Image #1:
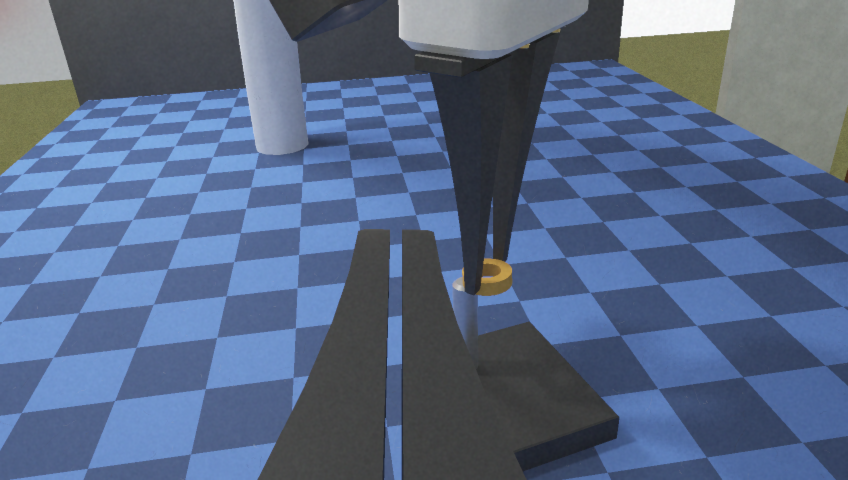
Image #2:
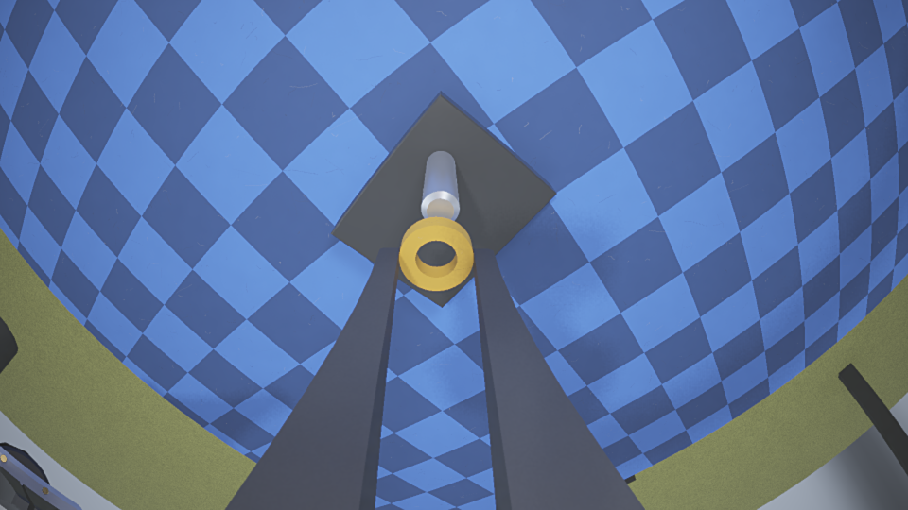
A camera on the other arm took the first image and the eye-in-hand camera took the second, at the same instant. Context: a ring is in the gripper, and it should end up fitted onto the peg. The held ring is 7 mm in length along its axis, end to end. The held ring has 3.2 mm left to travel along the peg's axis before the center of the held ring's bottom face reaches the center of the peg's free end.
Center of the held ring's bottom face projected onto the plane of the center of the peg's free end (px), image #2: (436, 245)
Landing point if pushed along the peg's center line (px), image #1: (487, 288)

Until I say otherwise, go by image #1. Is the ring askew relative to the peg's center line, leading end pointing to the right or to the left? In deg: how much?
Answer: 2 deg right

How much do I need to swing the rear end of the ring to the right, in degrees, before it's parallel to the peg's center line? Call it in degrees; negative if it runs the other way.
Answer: +2
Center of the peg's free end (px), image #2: (440, 211)
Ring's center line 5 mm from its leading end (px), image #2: (436, 256)
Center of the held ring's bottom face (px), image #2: (436, 249)
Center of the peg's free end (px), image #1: (465, 281)

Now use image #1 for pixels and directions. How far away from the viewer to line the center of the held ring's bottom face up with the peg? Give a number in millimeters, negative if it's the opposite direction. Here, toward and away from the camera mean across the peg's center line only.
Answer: +7

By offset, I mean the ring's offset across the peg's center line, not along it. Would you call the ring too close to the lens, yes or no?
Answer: Yes
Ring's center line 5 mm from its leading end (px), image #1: (487, 274)

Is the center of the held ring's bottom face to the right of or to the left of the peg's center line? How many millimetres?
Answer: 11 mm right

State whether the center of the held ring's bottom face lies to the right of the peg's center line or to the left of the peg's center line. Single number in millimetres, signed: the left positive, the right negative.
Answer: -11
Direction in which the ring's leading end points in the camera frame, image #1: [0.07, 0.89, 0.45]
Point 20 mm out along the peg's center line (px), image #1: (464, 247)
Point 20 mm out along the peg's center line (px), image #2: (440, 237)
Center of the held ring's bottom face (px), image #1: (487, 283)
